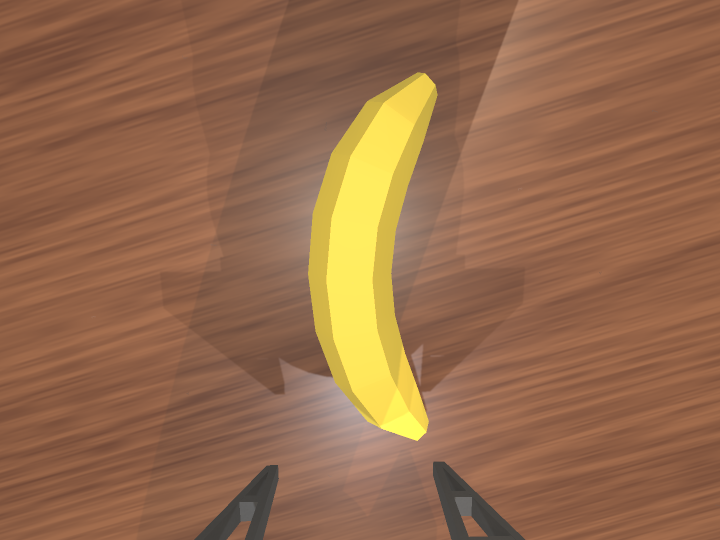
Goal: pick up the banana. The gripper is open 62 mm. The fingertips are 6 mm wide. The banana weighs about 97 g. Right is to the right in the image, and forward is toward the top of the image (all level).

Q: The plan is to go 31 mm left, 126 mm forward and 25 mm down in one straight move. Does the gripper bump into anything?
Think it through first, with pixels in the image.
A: Path of the gripper's tip: (356, 470) to (280, 154)
Height above the table: 36 mm to 11 mm
After 81 mm, a finger hits the banana at (385, 265).
Answer: Yes.
